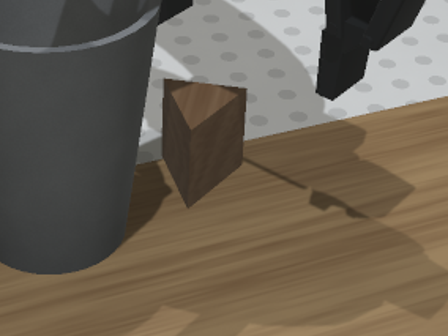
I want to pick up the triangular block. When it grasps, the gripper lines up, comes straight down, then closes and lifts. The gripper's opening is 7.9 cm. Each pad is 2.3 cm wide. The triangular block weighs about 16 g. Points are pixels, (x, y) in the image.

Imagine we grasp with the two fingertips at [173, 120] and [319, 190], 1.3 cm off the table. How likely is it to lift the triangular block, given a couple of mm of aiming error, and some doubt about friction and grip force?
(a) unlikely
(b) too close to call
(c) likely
b
